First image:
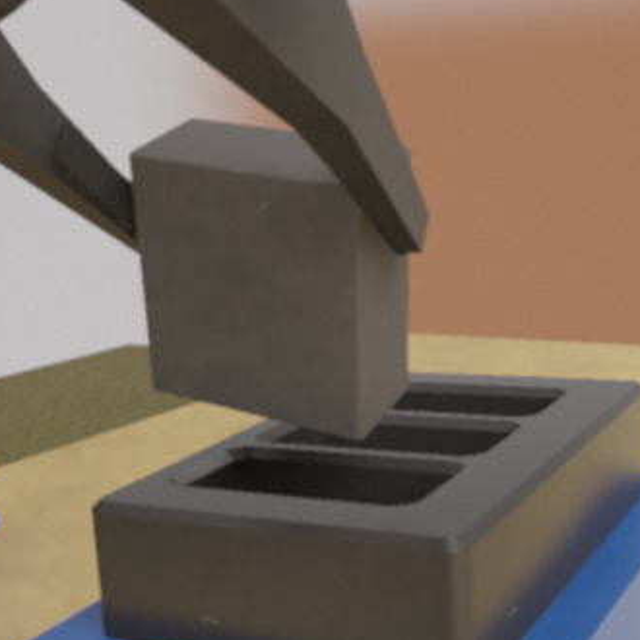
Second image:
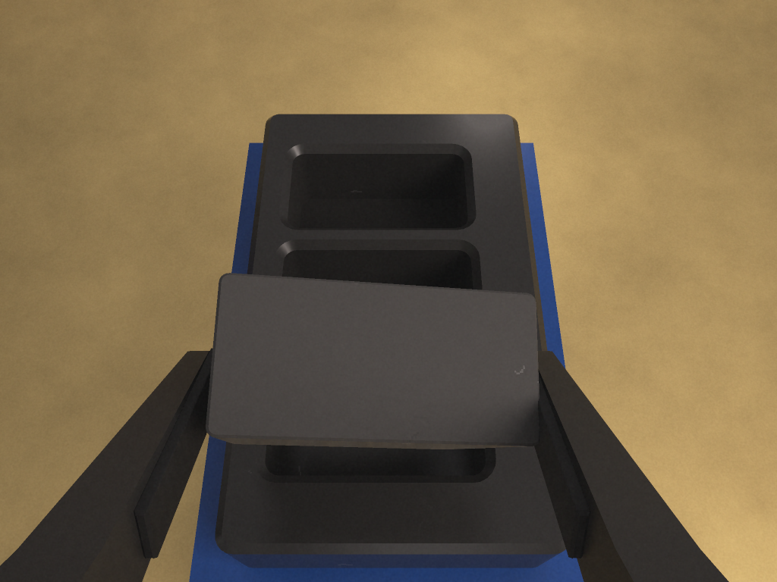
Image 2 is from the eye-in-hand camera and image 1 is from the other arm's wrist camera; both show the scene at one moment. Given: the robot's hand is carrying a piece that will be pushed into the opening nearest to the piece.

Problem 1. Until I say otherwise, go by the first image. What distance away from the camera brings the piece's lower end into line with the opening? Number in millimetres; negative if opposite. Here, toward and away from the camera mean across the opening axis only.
-2.5

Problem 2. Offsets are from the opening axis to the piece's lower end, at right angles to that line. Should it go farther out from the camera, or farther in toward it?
Farther in toward the camera, 2.5 mm.

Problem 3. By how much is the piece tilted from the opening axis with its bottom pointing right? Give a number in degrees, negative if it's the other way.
-1.5

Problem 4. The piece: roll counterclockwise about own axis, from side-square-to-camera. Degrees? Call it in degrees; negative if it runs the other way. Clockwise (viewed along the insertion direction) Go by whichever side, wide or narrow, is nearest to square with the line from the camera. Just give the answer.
-29.6

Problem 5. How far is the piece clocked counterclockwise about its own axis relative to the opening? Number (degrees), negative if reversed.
0.0

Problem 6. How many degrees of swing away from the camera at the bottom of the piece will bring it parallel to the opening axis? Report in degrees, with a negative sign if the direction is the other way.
-17.9
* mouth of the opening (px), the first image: (314, 473)
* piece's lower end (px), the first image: (279, 389)
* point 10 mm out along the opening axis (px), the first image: (311, 421)
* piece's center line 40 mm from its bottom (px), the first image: (270, 189)
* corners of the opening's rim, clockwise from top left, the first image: (170, 481), (239, 447), (459, 464), (404, 504)
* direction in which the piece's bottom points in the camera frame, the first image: [0.04, 0.87, 0.50]
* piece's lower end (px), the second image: (344, 392)
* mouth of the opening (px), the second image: (375, 415)
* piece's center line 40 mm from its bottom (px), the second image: (374, 366)
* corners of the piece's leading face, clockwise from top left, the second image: (236, 334), (450, 345), (450, 449), (227, 443)
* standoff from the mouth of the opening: 16.2 mm
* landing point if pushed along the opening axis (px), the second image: (348, 418)
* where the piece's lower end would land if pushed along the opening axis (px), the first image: (285, 471)
